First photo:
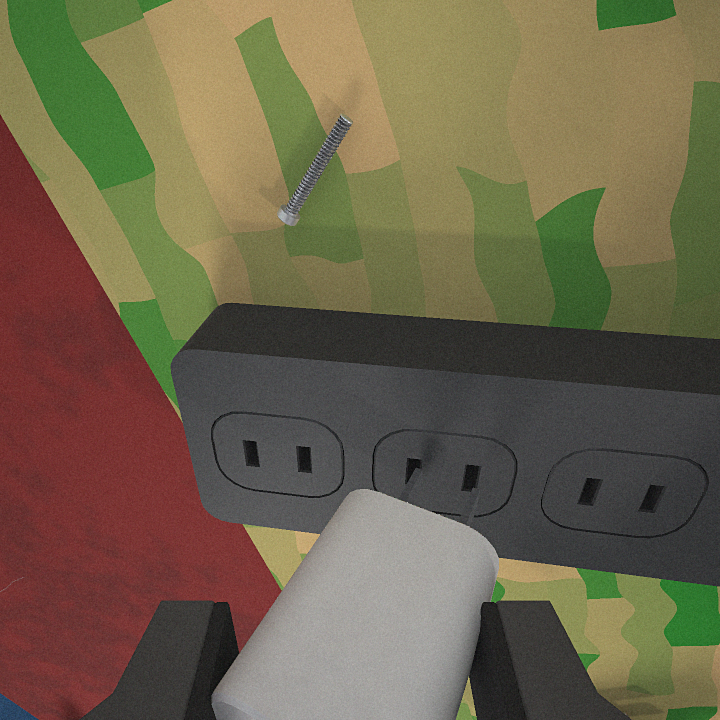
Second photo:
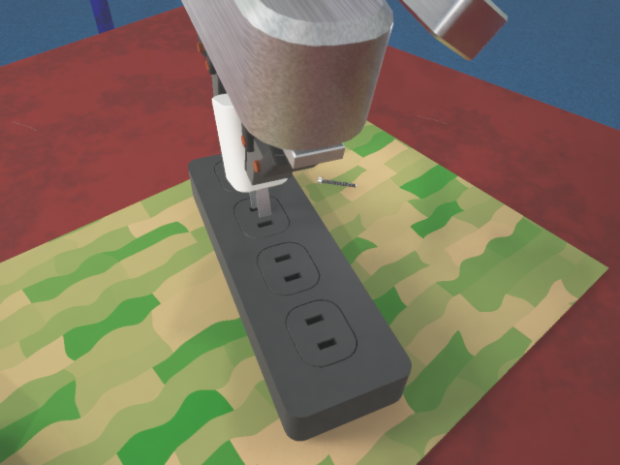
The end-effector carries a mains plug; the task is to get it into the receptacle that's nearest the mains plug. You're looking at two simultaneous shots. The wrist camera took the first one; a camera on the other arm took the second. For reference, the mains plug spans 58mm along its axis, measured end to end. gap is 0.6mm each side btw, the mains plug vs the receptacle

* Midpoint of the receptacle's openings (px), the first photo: (442, 475)
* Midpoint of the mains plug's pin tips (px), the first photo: (446, 487)
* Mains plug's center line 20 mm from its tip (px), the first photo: (412, 559)
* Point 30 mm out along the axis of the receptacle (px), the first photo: (440, 600)
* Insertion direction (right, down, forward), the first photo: [0.15, -0.53, 0.83]
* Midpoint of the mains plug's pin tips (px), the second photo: (261, 211)
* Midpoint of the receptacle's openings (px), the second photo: (261, 215)
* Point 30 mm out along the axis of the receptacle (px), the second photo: (258, 169)
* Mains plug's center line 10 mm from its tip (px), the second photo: (258, 193)
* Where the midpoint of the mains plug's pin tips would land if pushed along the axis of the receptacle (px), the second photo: (261, 216)
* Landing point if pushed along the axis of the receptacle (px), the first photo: (446, 475)

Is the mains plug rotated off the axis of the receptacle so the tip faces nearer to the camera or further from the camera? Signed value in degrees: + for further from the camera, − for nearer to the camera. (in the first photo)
2

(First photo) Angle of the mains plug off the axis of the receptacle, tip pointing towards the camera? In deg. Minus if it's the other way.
-2

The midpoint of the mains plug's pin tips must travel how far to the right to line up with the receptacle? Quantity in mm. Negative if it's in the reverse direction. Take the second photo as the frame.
0

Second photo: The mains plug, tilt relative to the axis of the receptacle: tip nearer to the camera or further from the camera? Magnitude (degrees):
18 degrees nearer

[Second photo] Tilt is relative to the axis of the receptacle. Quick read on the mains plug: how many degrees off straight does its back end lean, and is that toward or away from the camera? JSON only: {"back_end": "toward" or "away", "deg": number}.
{"back_end": "away", "deg": 18}
